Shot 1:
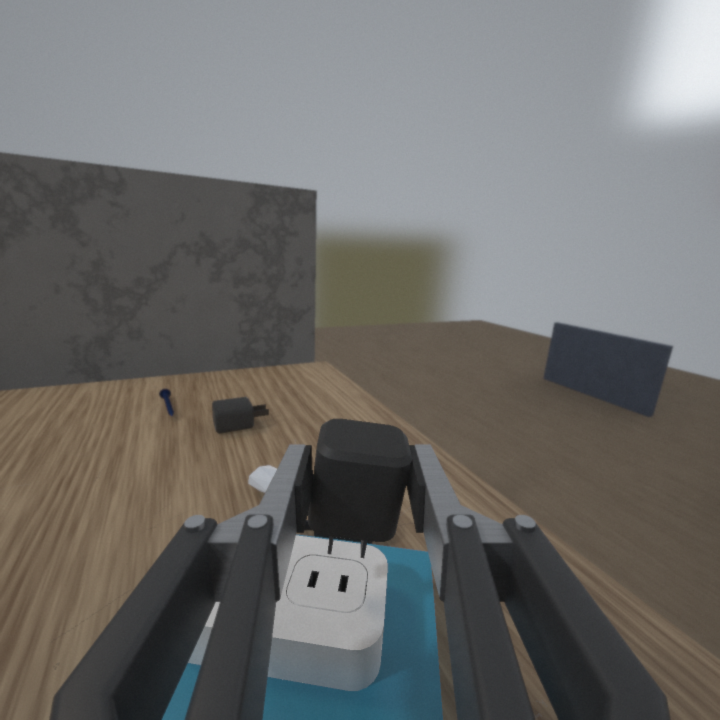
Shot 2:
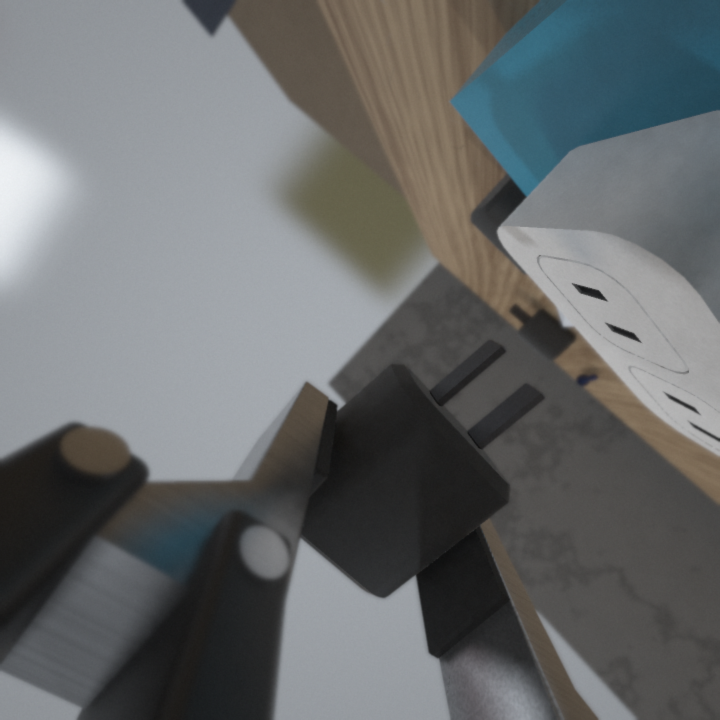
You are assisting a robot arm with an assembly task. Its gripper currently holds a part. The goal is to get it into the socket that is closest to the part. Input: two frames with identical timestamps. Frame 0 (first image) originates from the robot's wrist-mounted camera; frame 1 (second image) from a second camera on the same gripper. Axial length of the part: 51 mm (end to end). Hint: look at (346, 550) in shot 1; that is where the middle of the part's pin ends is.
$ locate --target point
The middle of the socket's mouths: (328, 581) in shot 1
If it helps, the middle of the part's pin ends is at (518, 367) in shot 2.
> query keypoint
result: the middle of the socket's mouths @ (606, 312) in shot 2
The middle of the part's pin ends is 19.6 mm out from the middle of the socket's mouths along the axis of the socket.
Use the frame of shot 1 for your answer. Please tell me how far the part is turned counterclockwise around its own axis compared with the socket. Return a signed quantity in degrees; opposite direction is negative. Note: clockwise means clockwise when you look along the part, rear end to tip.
7.1

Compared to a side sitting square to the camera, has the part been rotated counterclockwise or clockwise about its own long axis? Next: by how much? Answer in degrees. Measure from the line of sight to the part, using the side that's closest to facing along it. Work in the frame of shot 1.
counterclockwise, 5.5°

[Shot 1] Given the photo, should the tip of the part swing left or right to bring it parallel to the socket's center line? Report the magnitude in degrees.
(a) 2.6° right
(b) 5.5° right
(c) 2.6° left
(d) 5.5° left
b

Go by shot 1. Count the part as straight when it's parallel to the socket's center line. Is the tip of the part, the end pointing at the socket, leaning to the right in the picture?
No

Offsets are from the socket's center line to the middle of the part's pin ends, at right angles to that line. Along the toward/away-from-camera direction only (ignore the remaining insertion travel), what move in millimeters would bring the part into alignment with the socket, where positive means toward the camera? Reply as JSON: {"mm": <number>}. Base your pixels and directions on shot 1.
{"mm": -4.0}

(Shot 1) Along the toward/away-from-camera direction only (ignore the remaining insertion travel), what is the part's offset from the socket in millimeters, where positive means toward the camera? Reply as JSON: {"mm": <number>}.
{"mm": 4.0}

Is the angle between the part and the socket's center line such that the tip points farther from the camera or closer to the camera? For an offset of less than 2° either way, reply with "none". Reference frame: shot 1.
farther

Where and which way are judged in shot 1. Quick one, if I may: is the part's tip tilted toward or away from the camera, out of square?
Away
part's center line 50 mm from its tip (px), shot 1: (364, 439)
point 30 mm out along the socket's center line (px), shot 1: (330, 520)
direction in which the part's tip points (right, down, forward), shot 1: [-0.14, 0.94, 0.32]
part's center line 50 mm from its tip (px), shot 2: (334, 520)
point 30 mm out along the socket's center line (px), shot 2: (495, 415)
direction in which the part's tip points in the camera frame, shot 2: [0.73, -0.67, -0.14]
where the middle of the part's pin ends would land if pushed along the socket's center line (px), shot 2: (597, 291)
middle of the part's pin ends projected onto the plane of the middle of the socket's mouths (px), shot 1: (344, 589)

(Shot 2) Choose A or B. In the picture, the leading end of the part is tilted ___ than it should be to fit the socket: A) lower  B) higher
A

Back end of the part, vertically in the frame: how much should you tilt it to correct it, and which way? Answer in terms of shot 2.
3.4°, down
